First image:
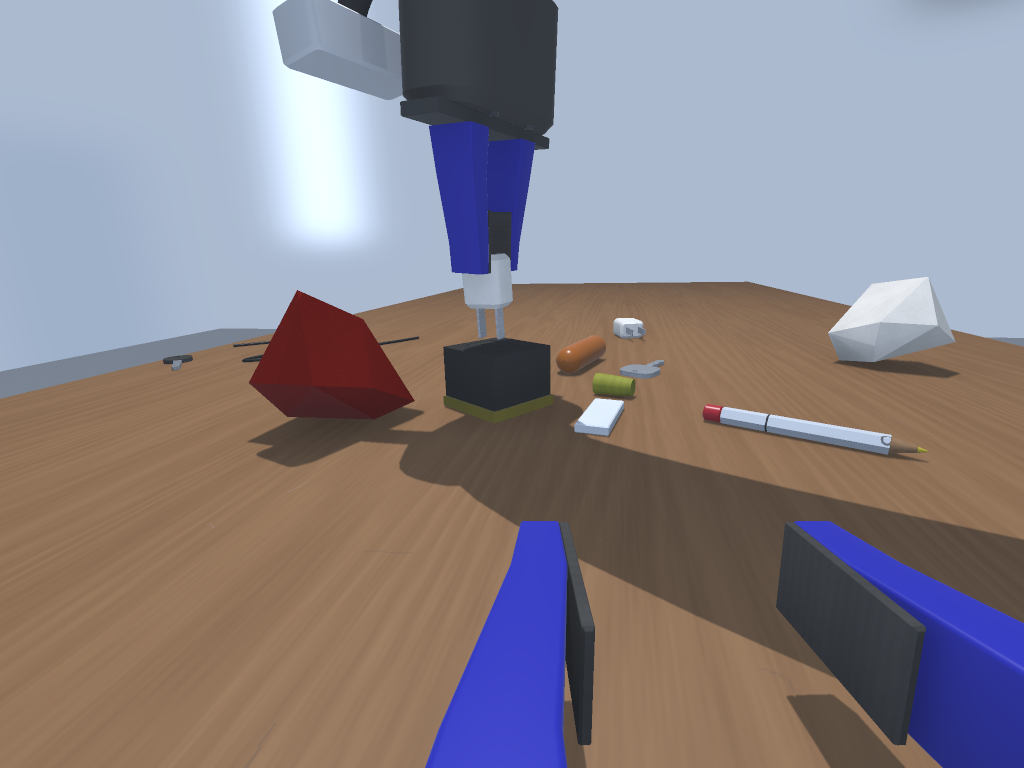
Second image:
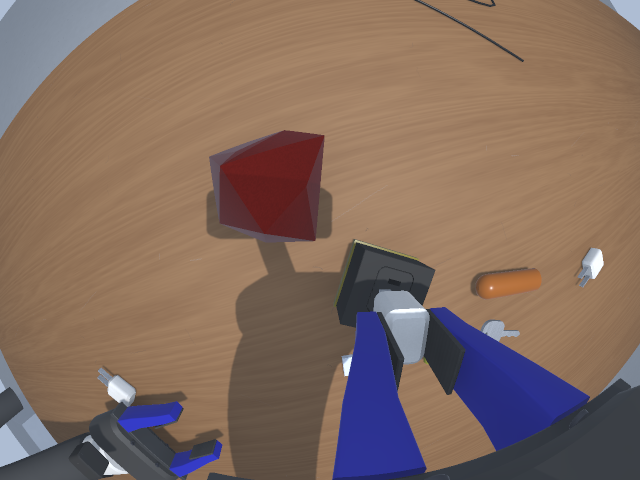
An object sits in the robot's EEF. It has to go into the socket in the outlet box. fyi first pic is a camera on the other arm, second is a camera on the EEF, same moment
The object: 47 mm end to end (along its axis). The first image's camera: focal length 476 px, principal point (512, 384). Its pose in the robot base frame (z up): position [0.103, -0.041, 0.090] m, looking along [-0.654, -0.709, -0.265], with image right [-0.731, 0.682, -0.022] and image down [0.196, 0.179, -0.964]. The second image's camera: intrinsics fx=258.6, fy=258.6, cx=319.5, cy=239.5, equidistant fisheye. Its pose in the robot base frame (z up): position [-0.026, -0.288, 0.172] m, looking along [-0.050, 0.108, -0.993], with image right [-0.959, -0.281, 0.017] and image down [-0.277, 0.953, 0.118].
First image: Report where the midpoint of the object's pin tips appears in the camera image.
(491, 338)
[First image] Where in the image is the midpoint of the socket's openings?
(492, 345)
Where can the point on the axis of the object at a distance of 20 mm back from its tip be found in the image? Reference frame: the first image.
(489, 303)
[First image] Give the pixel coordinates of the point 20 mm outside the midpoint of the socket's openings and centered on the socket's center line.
(491, 311)
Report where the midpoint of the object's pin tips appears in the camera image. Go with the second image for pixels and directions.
(383, 301)
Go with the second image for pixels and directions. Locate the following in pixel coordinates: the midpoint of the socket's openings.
(390, 292)
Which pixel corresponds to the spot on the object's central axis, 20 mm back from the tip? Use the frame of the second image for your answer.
(391, 315)
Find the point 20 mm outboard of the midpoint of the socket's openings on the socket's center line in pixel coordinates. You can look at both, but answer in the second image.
(401, 305)
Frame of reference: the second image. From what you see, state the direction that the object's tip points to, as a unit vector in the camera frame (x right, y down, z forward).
[0.04, -0.10, 0.99]
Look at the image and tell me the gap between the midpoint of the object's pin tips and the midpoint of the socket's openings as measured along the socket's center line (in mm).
5.4
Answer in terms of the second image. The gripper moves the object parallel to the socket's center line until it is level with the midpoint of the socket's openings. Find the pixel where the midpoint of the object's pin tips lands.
(381, 298)
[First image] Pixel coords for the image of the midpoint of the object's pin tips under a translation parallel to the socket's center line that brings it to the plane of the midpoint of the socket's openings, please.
(492, 347)
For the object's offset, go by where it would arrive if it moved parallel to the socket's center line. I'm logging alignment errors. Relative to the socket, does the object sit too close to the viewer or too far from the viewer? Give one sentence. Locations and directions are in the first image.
It sits too close to the viewer.
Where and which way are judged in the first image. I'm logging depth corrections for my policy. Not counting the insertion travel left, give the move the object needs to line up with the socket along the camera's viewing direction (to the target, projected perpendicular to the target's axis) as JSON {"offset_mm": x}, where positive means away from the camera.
{"offset_mm": 6.1}
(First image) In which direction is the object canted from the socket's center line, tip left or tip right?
Right
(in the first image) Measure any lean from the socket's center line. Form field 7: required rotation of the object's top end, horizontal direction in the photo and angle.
Right, 3°
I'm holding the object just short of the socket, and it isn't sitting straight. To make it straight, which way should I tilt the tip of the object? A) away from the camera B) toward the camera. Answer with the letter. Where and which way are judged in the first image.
B
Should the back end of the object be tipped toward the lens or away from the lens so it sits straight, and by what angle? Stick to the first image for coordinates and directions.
Away from the lens, 2°
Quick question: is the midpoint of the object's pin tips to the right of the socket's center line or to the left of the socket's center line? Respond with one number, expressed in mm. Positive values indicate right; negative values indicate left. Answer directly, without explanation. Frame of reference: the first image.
-0.4
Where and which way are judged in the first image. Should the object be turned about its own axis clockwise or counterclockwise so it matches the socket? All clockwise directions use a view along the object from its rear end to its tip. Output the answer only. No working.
Clockwise
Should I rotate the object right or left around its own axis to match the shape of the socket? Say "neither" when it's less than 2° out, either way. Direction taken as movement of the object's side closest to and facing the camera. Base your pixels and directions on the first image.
Left
